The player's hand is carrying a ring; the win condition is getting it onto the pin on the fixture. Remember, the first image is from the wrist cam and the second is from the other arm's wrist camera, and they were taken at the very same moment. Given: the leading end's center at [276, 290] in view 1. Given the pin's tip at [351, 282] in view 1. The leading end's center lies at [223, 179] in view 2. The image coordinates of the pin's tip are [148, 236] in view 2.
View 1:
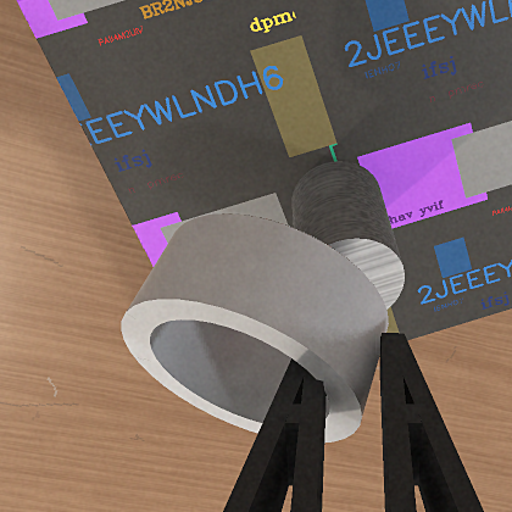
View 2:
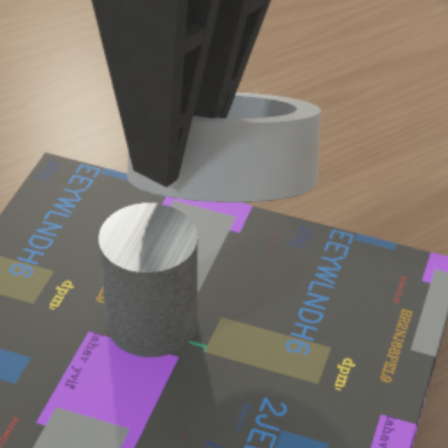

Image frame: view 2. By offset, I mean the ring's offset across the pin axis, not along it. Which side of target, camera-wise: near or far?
Far.
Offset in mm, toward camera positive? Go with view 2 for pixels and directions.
-7.0 mm
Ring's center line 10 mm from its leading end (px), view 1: [255, 337]
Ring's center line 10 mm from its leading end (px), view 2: [224, 138]
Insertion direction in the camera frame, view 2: [-0.07, 0.69, 0.72]
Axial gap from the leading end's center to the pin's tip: 12.1 mm
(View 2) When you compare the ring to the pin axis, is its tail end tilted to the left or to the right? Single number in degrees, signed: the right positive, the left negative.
+1
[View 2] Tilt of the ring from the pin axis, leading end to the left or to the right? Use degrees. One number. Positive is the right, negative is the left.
-1
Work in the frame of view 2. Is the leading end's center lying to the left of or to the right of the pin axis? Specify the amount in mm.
17.9 mm right
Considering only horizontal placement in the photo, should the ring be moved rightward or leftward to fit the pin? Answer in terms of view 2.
It should be moved leftward.
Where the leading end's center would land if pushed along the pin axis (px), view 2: [222, 216]
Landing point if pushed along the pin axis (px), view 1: [275, 250]
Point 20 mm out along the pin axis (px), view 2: [145, 174]
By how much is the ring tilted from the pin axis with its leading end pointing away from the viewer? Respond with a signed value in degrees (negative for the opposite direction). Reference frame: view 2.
-29
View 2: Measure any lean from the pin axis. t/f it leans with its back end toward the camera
false
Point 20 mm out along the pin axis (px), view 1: [364, 353]
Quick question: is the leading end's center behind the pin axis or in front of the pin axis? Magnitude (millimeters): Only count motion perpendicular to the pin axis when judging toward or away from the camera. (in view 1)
11.3 mm in front
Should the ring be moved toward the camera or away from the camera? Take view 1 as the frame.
away from the camera
